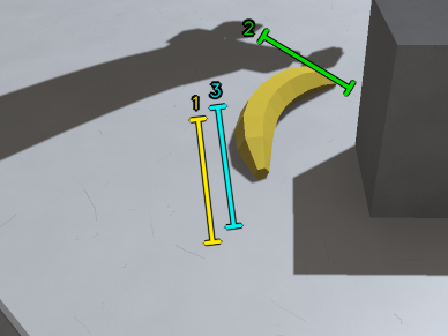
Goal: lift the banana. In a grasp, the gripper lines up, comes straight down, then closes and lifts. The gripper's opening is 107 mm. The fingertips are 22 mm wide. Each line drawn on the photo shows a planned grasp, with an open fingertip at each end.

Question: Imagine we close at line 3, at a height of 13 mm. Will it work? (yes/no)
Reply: no
